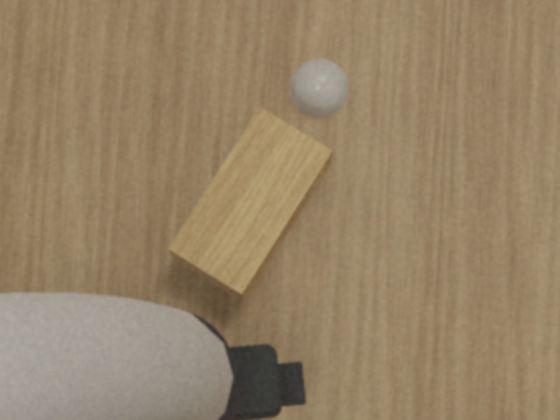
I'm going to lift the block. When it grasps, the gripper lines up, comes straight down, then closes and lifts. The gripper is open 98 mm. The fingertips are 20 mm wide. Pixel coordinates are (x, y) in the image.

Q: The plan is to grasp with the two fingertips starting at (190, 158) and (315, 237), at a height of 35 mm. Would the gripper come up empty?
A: No
